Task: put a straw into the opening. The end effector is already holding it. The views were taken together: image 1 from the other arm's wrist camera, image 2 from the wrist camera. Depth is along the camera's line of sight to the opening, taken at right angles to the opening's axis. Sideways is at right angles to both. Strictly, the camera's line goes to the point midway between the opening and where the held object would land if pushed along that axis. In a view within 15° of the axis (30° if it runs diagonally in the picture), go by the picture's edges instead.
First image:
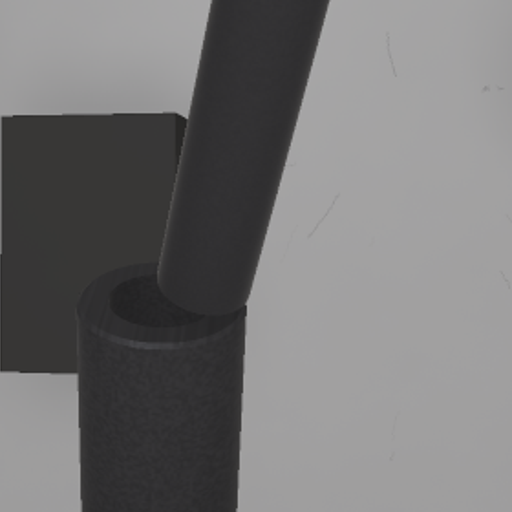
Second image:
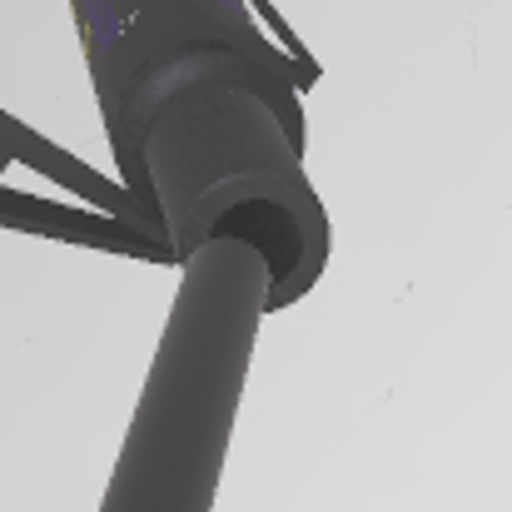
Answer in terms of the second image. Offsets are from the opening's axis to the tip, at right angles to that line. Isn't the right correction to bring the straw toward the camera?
Yes
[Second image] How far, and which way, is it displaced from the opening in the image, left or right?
3.9 mm left
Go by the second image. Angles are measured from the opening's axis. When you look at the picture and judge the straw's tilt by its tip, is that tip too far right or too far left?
The tip is too far right.
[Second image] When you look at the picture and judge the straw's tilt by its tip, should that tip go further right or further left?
The tip should go further left.
